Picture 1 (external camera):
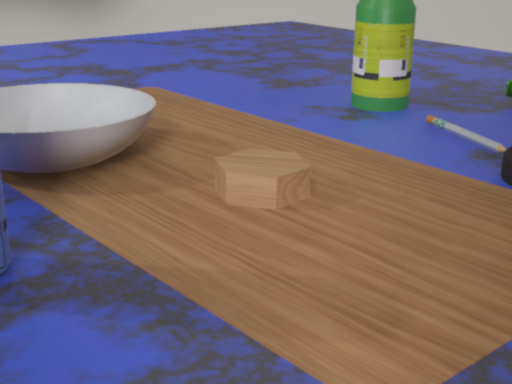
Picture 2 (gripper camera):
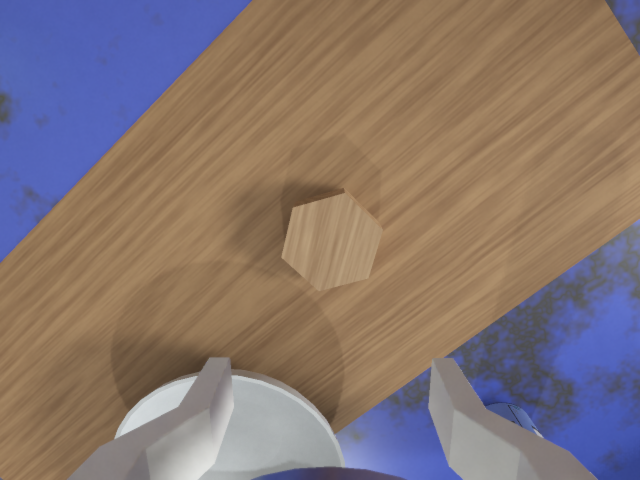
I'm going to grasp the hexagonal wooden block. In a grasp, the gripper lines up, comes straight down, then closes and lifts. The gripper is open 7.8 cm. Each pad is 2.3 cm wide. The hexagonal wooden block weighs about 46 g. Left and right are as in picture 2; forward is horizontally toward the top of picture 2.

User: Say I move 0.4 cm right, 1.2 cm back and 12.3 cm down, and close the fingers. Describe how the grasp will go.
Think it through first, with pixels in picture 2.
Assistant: Open fingertips: (279, 290) and (391, 290)
Their height above the table: 2.5 cm
Way in: clear.
Between the pads: nothing. They close 0.2 cm short of it.
Answer: The fingers miss it, and close on air.

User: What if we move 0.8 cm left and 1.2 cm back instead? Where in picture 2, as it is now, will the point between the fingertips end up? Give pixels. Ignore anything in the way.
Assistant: (309, 409)

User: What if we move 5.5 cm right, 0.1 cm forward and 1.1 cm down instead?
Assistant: (461, 368)
